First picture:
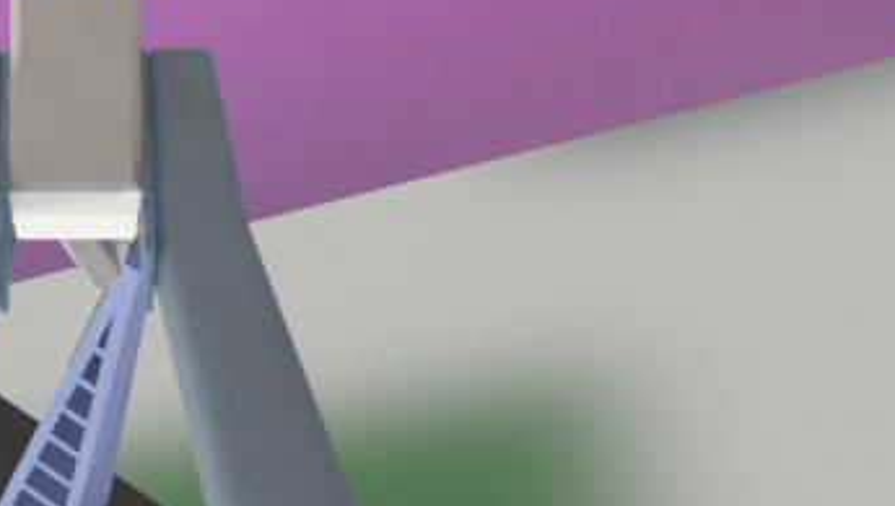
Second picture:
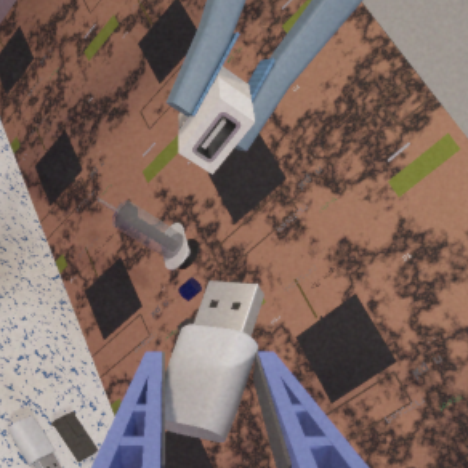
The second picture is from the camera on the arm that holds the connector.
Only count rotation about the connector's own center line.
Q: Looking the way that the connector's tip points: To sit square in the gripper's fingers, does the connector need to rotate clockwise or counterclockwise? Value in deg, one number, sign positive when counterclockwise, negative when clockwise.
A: -28
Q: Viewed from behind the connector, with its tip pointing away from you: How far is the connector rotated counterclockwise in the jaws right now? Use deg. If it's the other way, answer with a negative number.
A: 28
